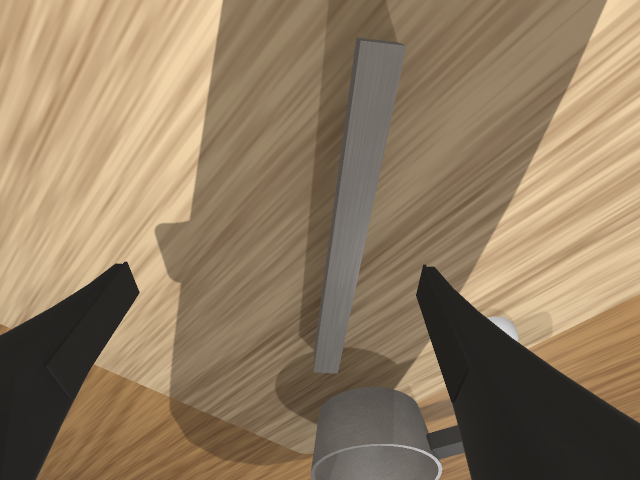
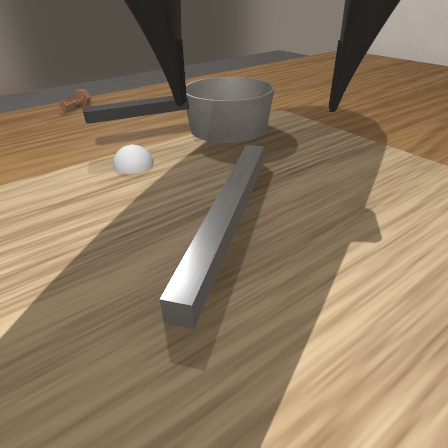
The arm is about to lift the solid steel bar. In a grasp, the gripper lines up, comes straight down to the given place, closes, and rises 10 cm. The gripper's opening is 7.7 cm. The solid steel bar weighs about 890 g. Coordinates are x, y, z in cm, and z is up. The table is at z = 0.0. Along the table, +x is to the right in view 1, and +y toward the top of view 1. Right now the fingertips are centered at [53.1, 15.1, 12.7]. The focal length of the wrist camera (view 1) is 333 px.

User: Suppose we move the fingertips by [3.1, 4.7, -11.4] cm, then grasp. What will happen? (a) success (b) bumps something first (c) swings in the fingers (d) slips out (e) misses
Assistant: c

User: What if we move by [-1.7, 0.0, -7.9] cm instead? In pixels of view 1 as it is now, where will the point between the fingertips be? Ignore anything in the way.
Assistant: [259, 166]
